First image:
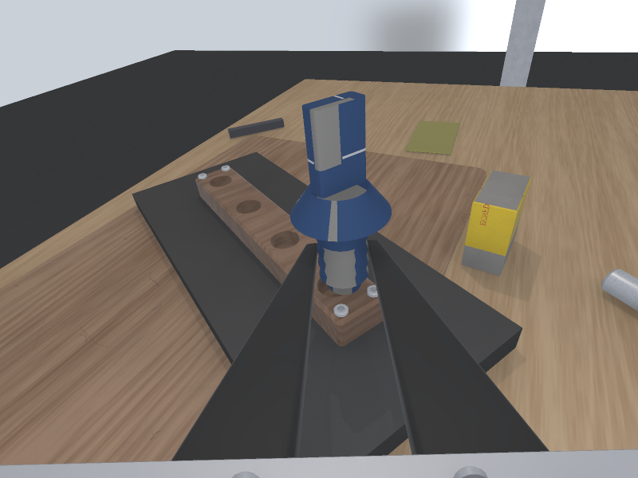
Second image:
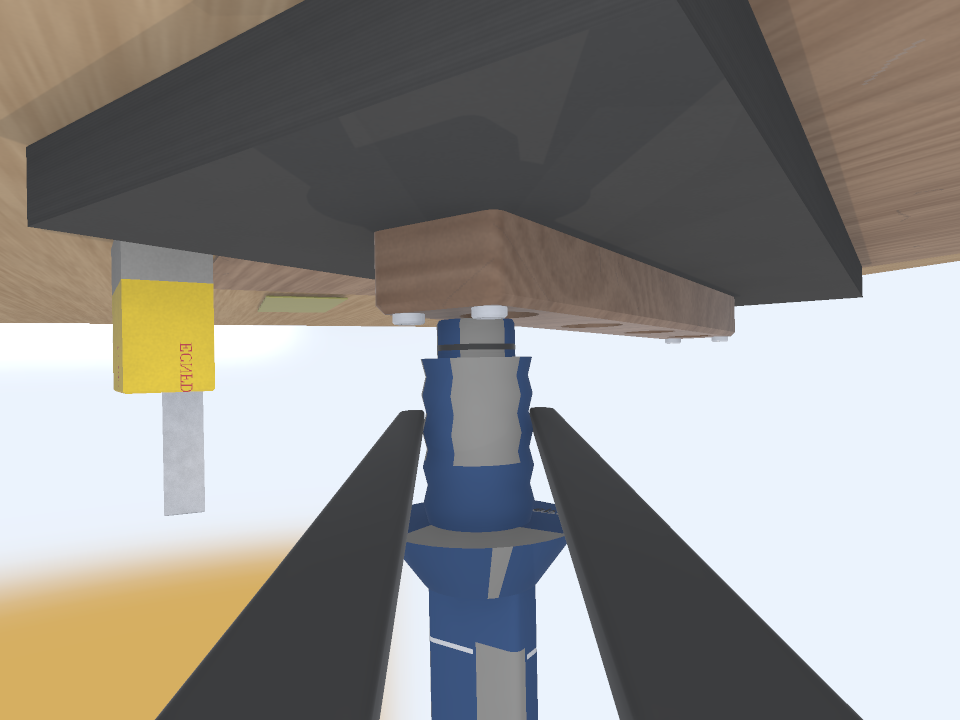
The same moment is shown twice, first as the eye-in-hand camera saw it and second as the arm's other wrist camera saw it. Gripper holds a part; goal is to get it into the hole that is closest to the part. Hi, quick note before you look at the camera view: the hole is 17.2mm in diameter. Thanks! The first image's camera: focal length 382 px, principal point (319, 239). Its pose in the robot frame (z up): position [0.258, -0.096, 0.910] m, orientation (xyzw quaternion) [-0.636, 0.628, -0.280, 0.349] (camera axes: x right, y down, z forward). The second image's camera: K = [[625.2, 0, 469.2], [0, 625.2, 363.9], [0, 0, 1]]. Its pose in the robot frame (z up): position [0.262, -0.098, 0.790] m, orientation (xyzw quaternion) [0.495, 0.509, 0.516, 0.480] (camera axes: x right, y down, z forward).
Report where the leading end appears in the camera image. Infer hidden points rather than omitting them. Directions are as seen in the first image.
(344, 283)

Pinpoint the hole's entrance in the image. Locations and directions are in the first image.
(334, 284)

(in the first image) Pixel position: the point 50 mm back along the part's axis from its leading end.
(339, 195)

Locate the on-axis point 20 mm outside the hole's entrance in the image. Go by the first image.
(331, 253)

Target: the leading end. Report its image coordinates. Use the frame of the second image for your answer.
(475, 320)

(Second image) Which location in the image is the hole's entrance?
(499, 315)

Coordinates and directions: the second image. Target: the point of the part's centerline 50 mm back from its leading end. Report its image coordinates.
(480, 555)

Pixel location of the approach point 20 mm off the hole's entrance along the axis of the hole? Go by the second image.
(501, 408)

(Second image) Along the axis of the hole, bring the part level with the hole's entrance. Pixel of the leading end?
(475, 315)

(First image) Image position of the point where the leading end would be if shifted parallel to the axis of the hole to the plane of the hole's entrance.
(344, 285)

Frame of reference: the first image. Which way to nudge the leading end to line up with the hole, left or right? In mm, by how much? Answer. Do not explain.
left, 5.1 mm

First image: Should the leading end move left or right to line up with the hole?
left
